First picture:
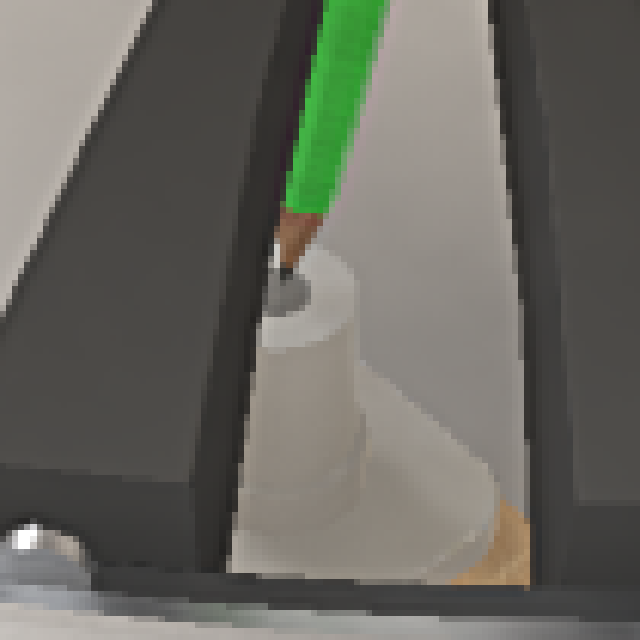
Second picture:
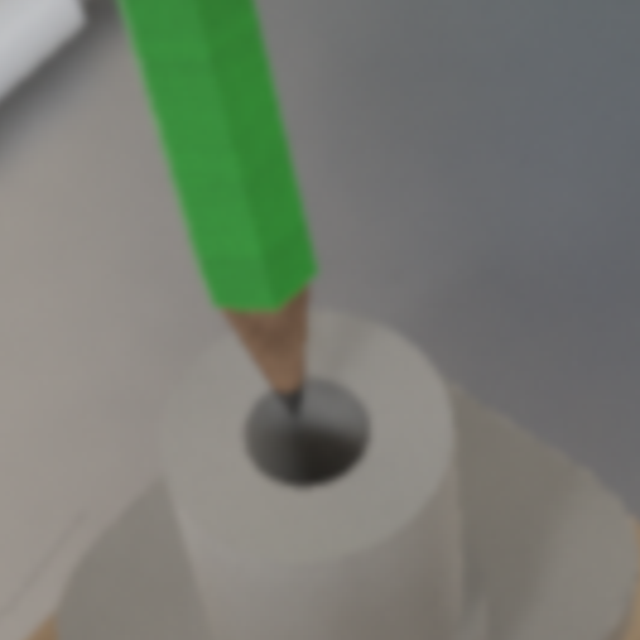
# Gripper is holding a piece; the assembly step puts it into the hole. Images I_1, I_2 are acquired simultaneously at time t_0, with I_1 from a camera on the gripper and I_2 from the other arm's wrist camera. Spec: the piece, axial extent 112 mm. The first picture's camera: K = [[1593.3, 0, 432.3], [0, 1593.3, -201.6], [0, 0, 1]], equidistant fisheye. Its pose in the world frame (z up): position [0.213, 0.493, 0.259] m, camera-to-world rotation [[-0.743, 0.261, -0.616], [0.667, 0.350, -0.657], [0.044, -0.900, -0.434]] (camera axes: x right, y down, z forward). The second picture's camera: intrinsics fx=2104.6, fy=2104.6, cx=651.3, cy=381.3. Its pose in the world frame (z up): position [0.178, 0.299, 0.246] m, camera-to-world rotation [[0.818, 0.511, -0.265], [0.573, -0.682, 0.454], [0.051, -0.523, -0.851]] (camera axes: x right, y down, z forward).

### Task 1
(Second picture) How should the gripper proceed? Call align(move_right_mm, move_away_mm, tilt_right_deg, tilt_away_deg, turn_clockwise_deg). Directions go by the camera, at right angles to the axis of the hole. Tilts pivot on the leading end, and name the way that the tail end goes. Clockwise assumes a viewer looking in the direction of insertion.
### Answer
align(0.7, -1.0, 3, -11, 0)
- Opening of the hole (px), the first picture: (276, 292)
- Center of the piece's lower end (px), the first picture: (283, 281)
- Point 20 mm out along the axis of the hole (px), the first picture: (274, 186)
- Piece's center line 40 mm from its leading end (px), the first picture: (342, 53)
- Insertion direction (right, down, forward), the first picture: [-0.04, 0.90, 0.43]
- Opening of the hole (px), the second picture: (307, 432)
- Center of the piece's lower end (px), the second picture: (295, 412)
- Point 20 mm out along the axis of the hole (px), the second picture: (283, 293)
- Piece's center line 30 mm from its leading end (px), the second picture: (220, 129)
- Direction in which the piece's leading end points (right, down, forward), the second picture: [0.05, 0.67, 0.74]
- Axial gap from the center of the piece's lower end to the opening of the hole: 1.6 mm
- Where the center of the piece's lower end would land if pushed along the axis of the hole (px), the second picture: (297, 422)
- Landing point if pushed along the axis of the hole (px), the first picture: (283, 289)
